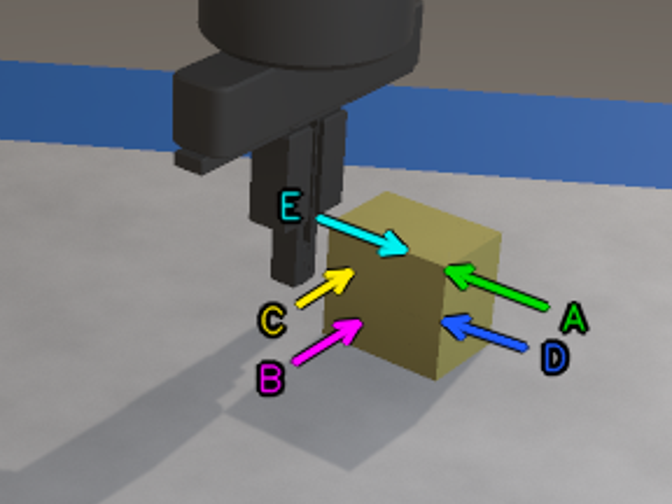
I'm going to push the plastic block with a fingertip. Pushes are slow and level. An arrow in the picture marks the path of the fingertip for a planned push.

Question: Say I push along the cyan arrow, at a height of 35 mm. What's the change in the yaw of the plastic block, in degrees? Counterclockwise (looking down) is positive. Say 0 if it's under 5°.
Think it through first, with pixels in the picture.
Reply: The push goes from (320, 218) to (402, 249).
In the picture, it goes mostly right.
The center of mass is at (410, 284). Projected to the push's height, it's at (413, 253).
The push's line passes through the center of mass.
Pushing right, through the center of mass, slides it with almost no turn.
Answer: 0
